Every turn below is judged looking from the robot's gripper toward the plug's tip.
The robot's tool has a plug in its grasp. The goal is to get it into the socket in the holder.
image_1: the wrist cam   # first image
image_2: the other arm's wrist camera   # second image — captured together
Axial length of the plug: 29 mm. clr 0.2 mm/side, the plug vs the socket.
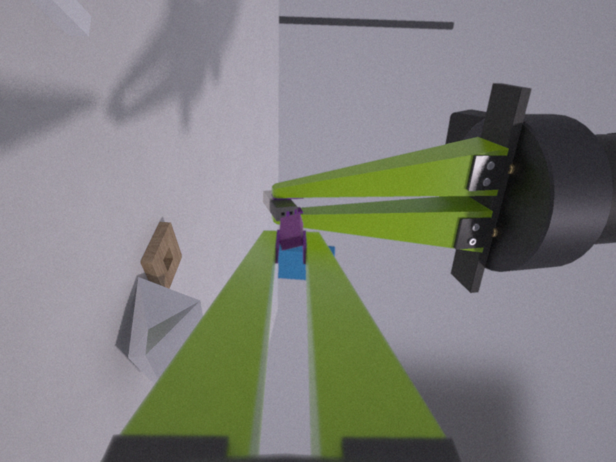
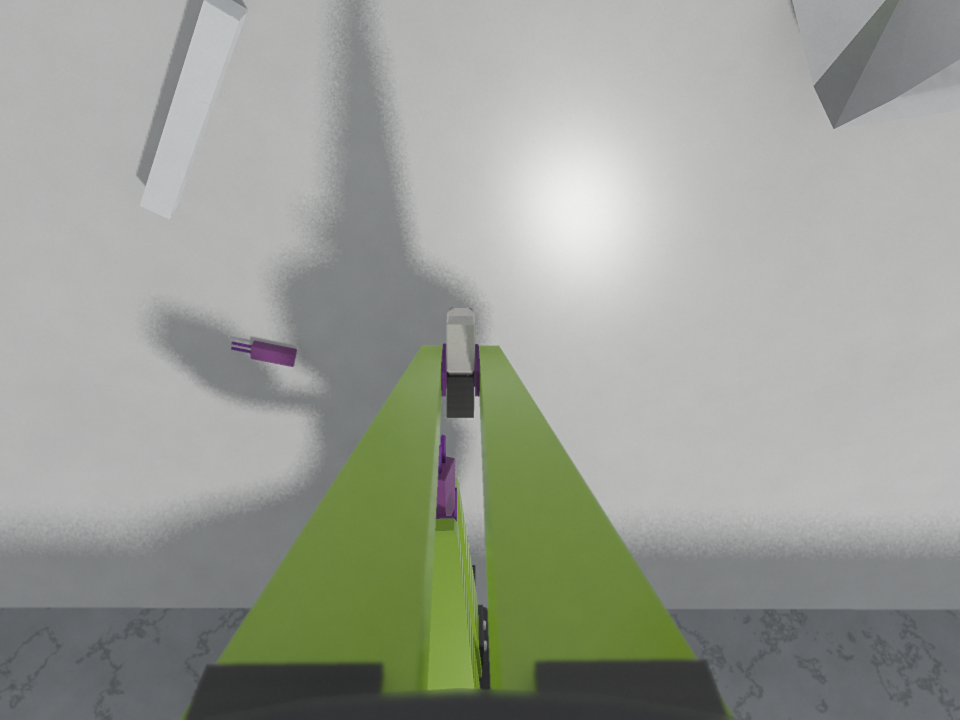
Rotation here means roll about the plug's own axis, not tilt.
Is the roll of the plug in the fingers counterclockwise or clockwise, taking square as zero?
Counterclockwise

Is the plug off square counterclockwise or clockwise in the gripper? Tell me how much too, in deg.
17° counterclockwise
